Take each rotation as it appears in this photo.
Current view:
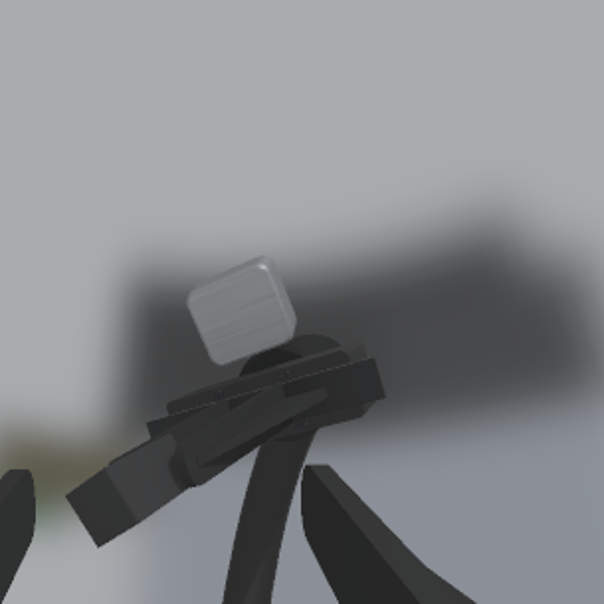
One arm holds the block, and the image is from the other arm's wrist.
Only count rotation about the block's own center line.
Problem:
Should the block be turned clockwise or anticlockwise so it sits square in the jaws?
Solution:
clockwise

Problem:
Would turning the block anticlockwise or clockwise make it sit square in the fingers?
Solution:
clockwise
